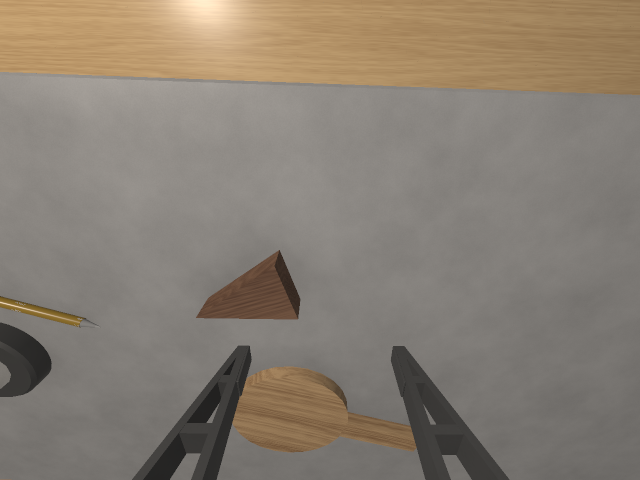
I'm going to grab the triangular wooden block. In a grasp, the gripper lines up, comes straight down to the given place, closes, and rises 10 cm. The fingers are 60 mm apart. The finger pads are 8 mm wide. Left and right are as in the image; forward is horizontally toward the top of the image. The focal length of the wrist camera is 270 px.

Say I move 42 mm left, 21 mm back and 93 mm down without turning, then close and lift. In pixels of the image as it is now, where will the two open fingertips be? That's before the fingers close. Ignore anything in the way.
(227, 276) and (305, 276)

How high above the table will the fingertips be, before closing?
31 mm

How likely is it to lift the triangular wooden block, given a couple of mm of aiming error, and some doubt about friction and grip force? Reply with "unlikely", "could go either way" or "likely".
unlikely
